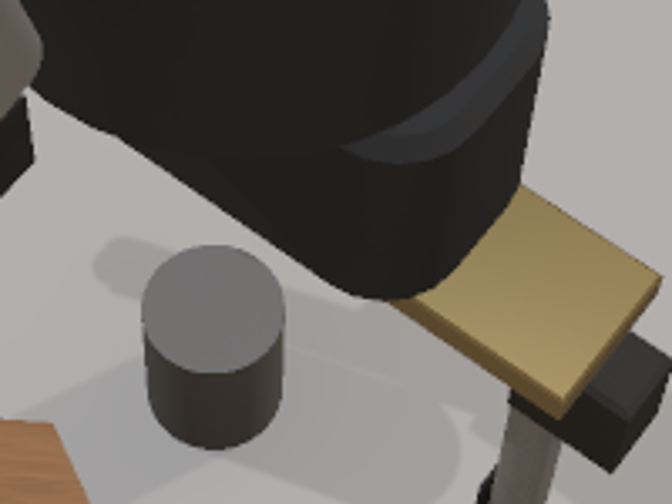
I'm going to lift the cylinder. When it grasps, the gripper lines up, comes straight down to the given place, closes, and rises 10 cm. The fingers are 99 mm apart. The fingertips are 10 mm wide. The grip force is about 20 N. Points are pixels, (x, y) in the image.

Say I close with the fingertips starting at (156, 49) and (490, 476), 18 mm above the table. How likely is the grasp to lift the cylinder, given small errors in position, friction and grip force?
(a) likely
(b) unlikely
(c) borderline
b
